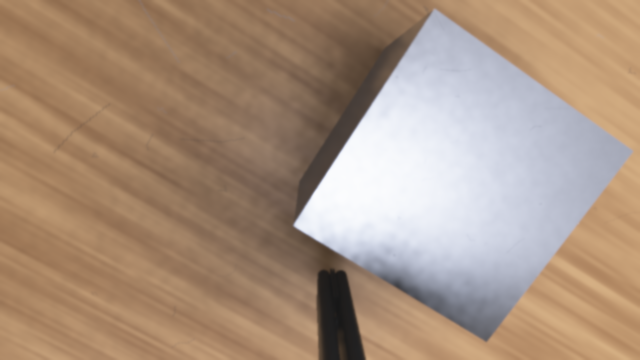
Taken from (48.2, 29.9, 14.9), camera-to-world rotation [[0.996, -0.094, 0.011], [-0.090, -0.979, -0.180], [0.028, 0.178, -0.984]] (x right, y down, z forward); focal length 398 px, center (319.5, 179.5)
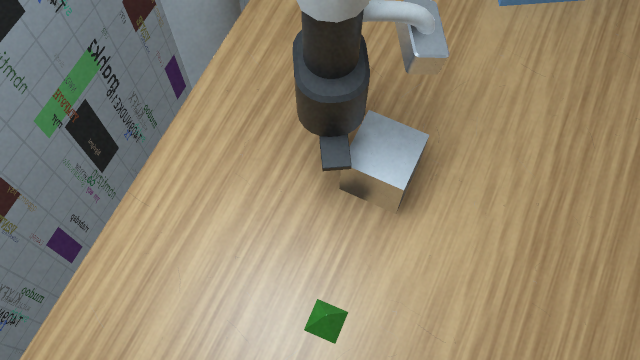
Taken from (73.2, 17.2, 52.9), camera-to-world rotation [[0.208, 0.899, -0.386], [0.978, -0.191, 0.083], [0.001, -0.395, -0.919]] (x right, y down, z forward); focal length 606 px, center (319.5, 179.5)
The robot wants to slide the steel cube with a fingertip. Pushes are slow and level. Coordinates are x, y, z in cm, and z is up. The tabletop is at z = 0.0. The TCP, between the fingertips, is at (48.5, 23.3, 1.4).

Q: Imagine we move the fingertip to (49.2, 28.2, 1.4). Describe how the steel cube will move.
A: It slides, and turns clockwise by about 35° (seen from above).
